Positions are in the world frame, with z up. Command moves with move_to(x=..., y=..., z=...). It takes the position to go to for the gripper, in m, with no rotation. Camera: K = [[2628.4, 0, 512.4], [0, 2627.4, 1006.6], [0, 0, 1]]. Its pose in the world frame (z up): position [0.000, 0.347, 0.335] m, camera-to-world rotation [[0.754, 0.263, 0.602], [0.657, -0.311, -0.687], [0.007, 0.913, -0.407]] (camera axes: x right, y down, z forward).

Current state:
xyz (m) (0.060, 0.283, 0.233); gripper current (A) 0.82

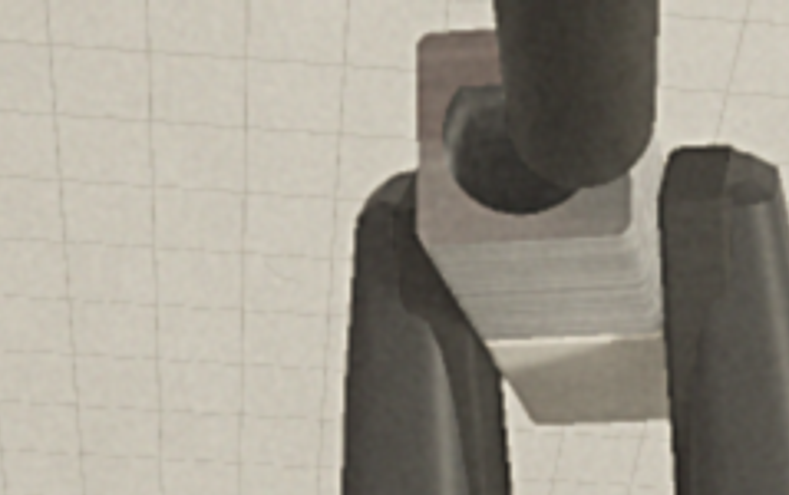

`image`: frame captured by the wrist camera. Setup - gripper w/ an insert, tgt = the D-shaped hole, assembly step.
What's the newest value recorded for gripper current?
0.82 A

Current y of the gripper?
0.283
